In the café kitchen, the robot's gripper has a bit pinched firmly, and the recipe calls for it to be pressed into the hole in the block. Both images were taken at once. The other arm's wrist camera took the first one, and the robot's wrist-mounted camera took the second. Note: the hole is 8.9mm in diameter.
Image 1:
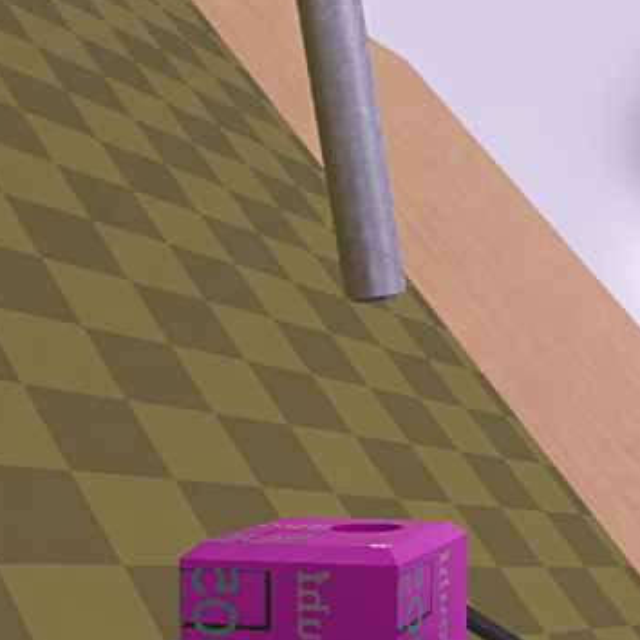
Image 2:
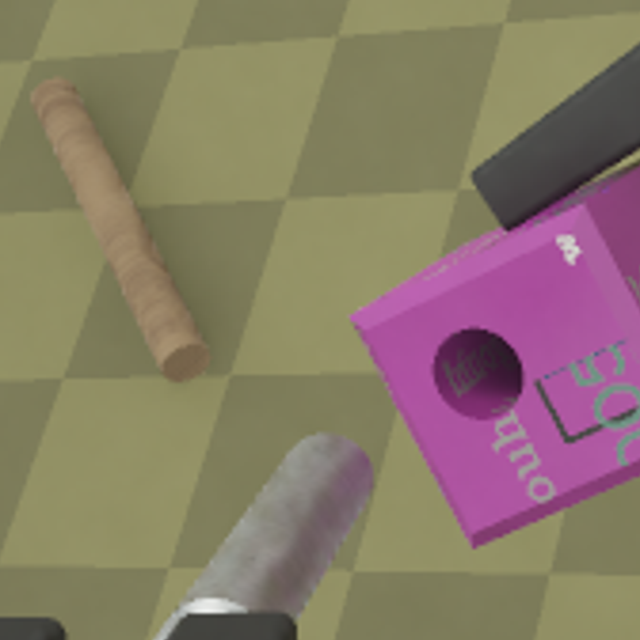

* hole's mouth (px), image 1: (366, 527)
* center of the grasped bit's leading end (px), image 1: (376, 299)
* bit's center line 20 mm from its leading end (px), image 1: (350, 135)
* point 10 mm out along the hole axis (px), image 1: (366, 448)
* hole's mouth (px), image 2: (478, 374)
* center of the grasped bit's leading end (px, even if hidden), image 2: (329, 474)
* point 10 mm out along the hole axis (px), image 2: (437, 406)
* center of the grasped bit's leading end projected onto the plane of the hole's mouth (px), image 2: (459, 374)
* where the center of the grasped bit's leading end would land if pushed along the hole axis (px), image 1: (376, 526)
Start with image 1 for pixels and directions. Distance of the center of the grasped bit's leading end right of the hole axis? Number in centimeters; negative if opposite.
0.1
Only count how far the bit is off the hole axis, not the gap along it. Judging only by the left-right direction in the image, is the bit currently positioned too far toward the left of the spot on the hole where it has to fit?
No
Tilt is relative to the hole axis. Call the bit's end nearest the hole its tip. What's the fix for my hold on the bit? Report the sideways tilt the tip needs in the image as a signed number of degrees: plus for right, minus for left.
-9°
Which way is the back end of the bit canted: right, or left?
It's canted left.
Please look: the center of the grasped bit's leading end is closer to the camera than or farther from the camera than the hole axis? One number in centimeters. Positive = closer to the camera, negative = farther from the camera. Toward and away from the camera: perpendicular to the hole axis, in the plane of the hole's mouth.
-0.1
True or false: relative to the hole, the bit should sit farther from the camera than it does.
False
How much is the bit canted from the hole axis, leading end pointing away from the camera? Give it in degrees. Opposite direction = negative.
9
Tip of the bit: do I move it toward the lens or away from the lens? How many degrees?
Toward the lens, 9°
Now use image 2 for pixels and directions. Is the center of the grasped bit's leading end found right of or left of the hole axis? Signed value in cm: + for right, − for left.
-0.2
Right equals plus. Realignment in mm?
2 mm
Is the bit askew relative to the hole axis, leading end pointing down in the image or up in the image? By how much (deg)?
1° down
